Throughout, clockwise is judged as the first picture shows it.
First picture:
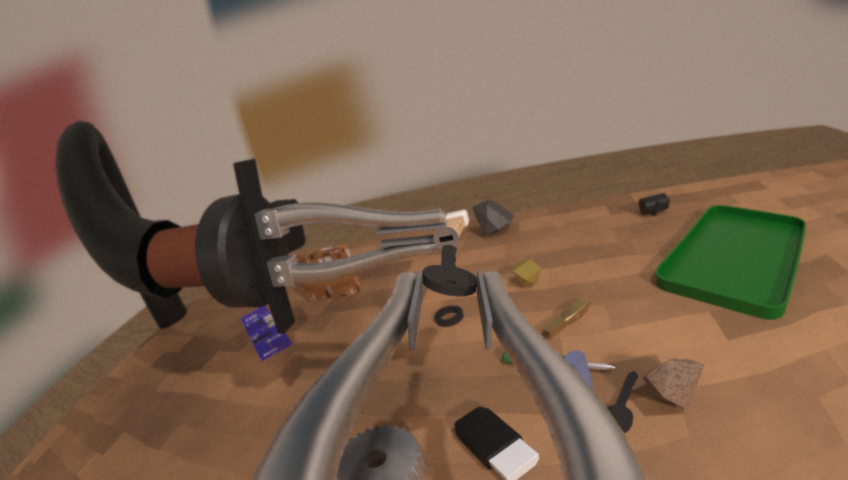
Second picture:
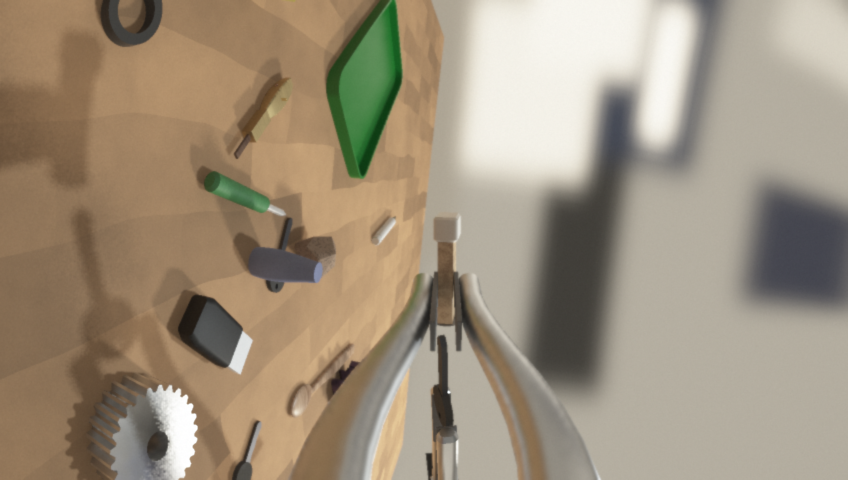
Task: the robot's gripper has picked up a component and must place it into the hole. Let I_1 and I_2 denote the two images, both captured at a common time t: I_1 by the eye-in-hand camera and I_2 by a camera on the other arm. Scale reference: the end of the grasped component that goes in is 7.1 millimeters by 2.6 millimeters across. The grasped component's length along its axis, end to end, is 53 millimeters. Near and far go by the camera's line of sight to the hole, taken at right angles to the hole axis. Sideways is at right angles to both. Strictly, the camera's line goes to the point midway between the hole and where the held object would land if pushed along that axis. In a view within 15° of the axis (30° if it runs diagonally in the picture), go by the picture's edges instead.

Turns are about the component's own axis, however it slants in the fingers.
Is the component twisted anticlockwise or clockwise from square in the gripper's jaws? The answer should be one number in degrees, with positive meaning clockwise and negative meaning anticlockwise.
11
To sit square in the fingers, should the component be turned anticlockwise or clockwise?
Anticlockwise
